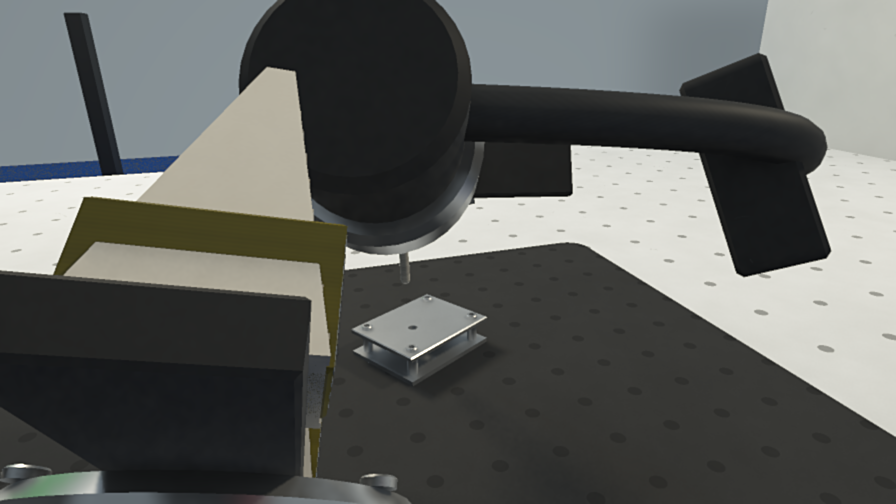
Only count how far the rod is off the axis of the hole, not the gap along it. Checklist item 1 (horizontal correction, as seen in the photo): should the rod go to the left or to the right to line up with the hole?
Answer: Right

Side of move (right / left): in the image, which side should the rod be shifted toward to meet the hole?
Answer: Right

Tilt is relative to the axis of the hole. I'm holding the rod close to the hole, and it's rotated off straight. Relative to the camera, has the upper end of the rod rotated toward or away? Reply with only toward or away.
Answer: toward

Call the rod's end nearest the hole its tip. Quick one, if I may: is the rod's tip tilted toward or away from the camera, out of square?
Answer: Away

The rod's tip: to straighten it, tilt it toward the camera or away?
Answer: Toward, by 6°.

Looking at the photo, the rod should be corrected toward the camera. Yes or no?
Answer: No

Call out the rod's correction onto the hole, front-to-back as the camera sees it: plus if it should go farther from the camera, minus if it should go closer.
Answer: +5.3 mm

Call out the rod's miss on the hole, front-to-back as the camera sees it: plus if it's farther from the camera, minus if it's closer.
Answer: -5.3 mm
